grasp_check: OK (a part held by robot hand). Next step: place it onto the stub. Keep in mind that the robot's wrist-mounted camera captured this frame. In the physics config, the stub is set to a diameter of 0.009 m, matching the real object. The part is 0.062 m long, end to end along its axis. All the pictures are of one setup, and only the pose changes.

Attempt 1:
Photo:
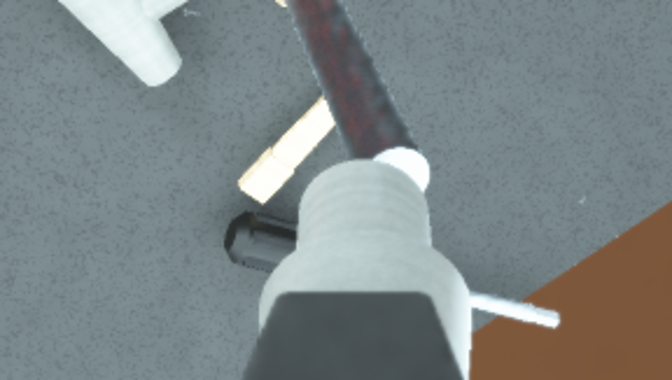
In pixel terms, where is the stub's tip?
(395, 178)
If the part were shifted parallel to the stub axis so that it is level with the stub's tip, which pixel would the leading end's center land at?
(350, 181)
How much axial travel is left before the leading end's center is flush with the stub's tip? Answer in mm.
7 mm

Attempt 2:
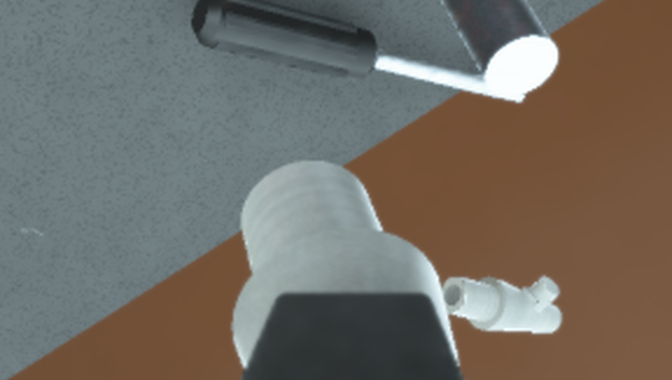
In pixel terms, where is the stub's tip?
(521, 66)
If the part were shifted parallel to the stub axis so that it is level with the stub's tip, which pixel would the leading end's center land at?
(300, 201)
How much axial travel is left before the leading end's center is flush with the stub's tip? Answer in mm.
2 mm

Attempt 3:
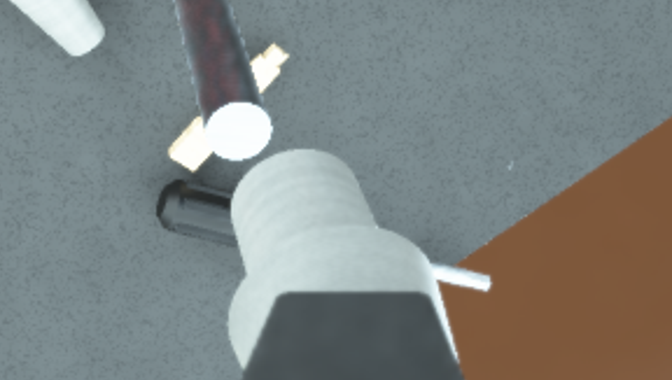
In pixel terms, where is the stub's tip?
(238, 131)
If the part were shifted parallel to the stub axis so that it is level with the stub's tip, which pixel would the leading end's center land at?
(265, 113)
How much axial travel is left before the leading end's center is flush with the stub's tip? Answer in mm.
22 mm

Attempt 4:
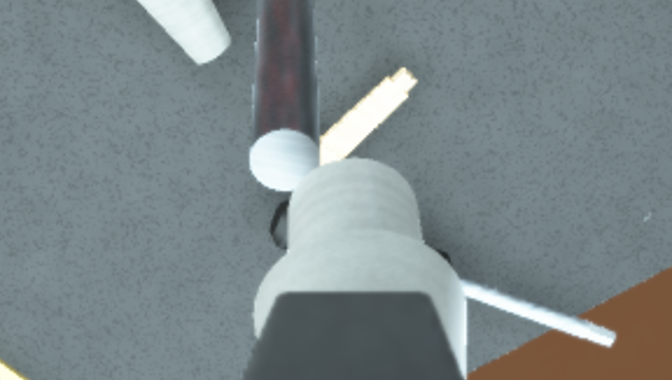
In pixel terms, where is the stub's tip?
(285, 160)
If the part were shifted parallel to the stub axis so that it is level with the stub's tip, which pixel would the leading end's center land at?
(349, 177)
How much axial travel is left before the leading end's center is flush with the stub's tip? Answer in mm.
8 mm

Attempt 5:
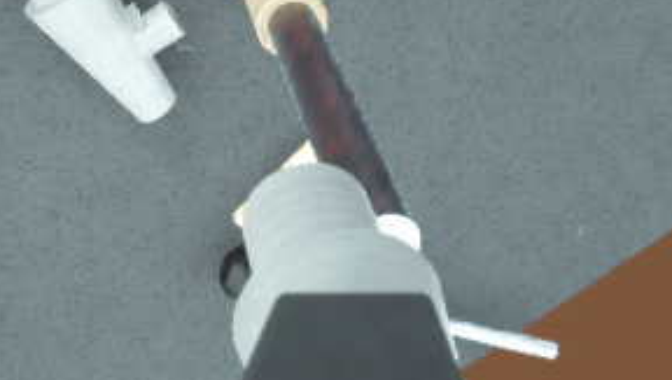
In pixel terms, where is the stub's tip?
(385, 245)
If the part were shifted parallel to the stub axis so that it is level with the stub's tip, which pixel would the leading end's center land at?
(305, 216)
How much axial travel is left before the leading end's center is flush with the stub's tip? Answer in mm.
0 mm

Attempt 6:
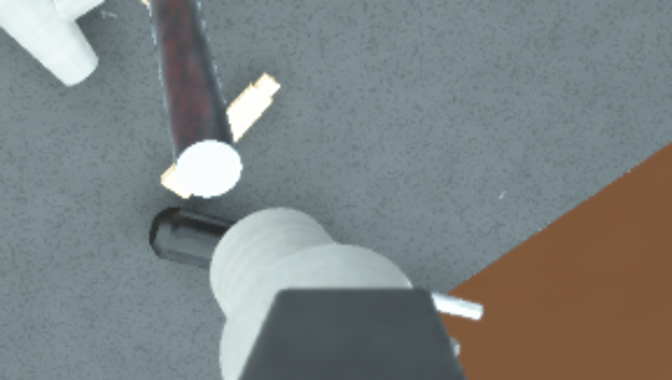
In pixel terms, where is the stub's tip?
(208, 169)
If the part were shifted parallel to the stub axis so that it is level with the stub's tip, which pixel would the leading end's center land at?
(245, 168)
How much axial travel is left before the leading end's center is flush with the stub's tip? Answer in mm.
23 mm

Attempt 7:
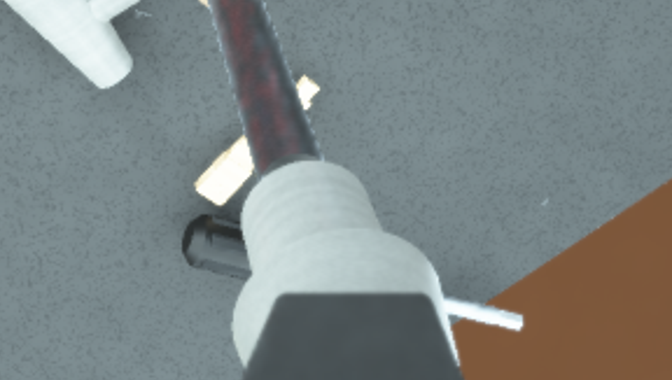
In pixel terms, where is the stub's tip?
(295, 184)
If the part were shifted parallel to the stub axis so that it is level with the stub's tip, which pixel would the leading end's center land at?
(295, 184)
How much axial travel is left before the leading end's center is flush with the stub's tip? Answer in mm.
7 mm

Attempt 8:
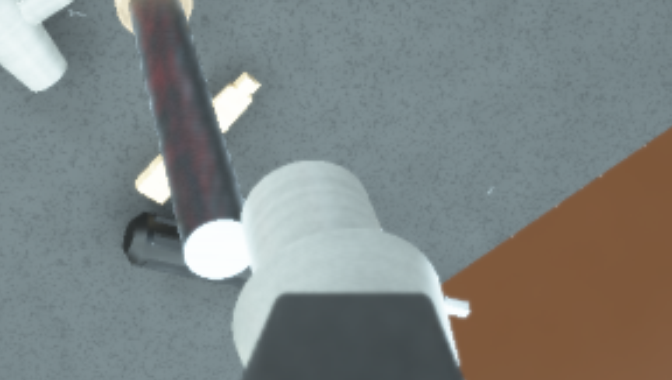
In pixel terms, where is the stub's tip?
(220, 249)
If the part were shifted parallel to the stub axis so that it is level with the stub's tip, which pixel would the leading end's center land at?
(301, 205)
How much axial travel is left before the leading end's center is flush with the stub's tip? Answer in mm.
2 mm
